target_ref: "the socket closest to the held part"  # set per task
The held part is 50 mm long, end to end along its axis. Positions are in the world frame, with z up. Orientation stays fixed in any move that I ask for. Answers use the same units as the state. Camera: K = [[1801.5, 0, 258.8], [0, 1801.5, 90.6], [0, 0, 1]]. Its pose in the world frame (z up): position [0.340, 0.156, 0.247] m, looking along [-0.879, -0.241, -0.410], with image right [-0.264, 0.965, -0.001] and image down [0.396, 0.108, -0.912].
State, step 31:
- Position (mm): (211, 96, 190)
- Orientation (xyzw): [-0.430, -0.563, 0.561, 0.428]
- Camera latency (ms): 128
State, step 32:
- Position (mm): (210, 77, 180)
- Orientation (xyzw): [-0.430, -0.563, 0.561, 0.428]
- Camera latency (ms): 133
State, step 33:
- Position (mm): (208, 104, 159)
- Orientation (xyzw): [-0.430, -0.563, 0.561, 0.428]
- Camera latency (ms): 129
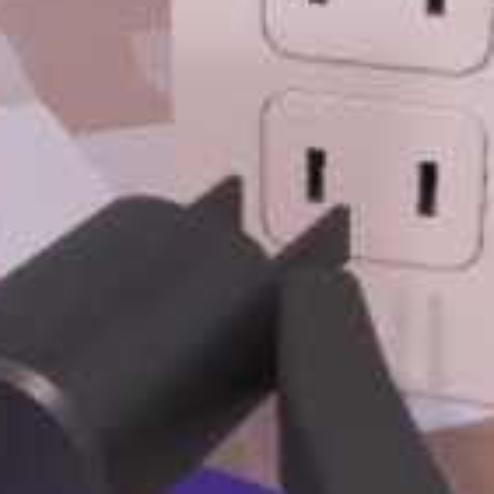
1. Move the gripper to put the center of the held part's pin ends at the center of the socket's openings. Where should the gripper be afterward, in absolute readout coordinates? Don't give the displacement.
(192, 109, 155)
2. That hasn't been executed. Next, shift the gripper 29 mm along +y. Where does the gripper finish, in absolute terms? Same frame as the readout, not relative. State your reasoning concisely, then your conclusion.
Now at (208, 104, 159)
Move by (0, 29, 0)
x: 208 + 0 = 208
y: 104 + 29 = 133
z: 159 + 0 = 159
Final answer: (208, 133, 159)
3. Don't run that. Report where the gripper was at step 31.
(211, 96, 190)
